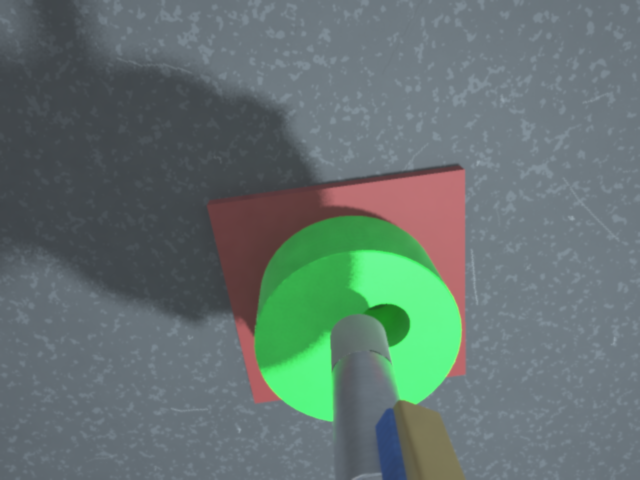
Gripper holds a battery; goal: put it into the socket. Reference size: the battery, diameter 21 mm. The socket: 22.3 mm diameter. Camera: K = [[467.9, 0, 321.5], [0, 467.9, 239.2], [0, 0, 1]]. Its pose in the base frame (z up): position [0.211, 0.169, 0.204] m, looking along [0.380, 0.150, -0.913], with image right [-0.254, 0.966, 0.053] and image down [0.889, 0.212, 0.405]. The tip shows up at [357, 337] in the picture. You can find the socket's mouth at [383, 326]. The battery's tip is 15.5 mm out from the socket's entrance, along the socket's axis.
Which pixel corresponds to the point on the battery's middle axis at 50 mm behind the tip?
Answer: [371, 440]

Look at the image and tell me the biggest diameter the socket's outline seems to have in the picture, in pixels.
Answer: 54 px

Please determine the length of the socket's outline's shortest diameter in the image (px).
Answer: 45 px

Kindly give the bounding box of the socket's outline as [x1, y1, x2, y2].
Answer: [356, 303, 410, 348]

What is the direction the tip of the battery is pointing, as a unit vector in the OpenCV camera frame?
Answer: [0.00, -0.37, 0.93]

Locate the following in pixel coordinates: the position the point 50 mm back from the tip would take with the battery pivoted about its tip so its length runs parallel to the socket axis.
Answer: [379, 445]

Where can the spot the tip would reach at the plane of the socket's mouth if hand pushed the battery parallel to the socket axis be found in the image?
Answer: [353, 315]

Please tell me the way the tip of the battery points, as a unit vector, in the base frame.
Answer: [0.02, 0.06, -1.00]

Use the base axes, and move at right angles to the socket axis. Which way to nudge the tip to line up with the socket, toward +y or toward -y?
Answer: +y

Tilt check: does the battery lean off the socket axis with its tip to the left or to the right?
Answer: Right

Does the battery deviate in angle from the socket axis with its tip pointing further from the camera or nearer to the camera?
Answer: Further

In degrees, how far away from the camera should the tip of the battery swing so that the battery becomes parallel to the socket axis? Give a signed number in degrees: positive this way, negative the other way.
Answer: -3

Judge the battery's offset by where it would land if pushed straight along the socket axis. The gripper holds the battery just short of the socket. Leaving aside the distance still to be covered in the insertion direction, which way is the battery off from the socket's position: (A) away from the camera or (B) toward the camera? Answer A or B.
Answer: B

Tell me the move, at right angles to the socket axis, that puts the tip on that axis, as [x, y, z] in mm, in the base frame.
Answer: [2.5, 14.0, 0.0]

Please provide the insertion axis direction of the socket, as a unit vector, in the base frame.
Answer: [0.00, 0.00, -1.00]

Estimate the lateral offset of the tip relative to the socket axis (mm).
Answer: 14.2 mm
